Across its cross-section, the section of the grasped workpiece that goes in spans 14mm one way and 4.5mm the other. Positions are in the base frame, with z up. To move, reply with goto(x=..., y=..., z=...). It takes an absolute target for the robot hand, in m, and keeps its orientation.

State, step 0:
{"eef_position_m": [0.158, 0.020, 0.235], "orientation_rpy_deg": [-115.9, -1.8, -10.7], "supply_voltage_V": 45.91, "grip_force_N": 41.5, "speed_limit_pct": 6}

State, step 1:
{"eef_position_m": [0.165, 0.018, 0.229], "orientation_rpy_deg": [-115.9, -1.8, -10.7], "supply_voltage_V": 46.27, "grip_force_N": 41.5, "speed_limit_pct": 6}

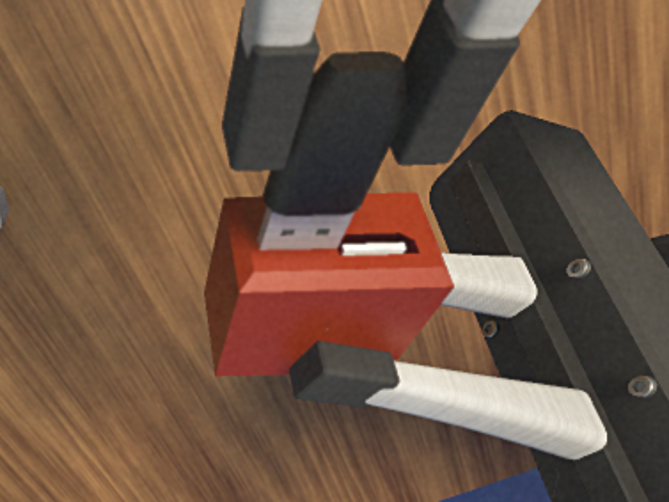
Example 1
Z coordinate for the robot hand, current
0.229 m
